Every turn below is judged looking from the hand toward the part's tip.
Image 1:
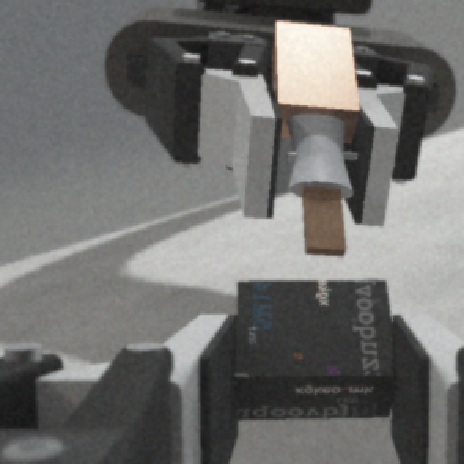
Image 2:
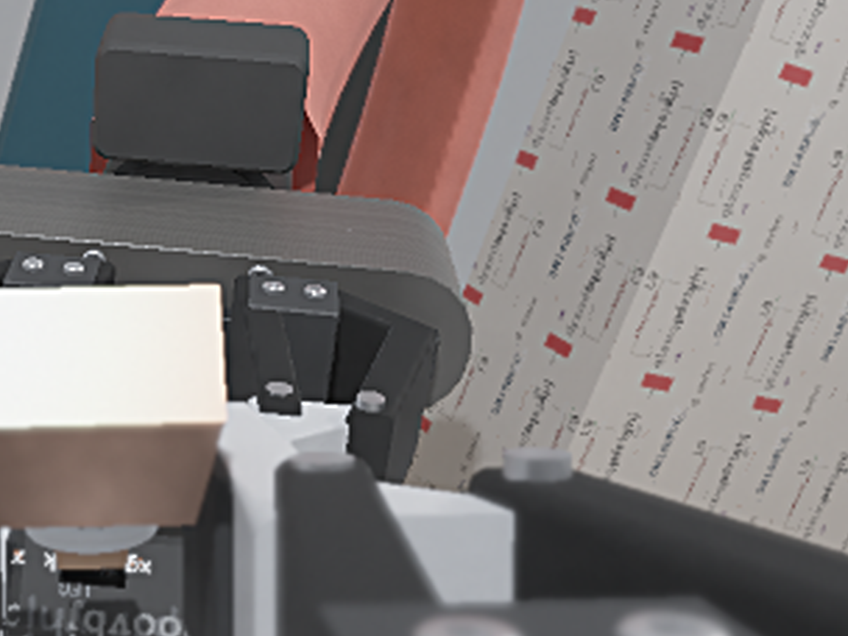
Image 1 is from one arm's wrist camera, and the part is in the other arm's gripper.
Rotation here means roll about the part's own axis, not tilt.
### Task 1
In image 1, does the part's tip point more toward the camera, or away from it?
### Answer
toward
